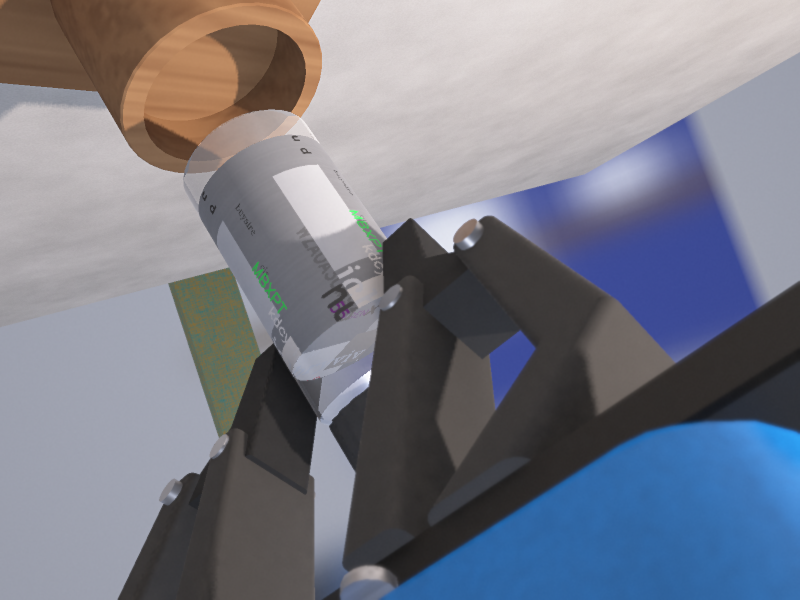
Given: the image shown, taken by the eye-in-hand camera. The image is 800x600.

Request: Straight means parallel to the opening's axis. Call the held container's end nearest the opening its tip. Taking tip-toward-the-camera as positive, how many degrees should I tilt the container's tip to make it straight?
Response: 2 degrees

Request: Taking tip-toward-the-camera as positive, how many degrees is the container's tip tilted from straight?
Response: -2 degrees

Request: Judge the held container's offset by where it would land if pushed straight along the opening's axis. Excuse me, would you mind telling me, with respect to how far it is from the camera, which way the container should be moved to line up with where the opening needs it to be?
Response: Nearer the camera

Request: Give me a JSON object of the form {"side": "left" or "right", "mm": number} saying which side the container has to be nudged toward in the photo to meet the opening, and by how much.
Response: {"side": "right", "mm": 4.3}
